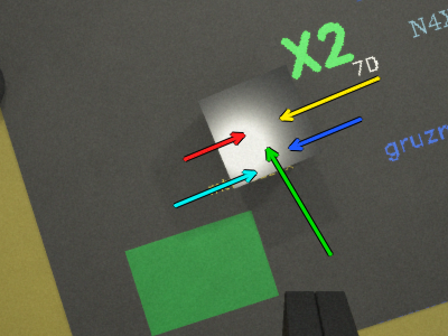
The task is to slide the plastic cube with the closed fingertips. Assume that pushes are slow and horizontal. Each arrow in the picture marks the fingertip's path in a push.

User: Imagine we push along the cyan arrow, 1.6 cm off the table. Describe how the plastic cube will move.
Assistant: It slides, and turns counterclockwise by about 30° (seen from above).
